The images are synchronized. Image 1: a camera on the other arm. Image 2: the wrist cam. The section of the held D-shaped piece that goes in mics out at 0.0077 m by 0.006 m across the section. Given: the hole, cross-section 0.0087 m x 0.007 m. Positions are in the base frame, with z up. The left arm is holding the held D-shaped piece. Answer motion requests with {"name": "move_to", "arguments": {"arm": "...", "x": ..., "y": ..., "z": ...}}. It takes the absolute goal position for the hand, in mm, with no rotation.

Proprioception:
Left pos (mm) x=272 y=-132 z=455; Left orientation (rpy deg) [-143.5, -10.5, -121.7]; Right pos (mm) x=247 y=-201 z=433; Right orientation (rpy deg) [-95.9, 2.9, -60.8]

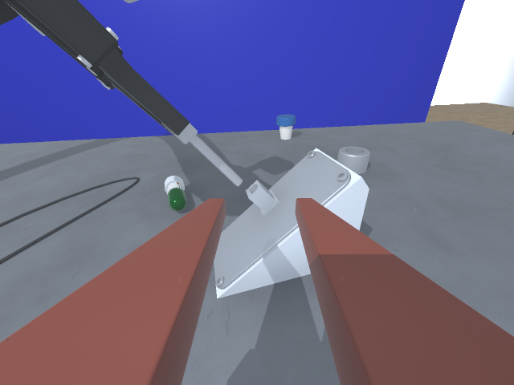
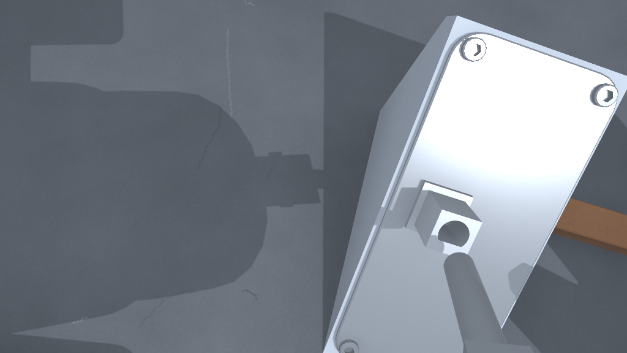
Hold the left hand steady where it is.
{"name": "move_to", "arguments": {"arm": "left", "x": 272, "y": -132, "z": 455}}
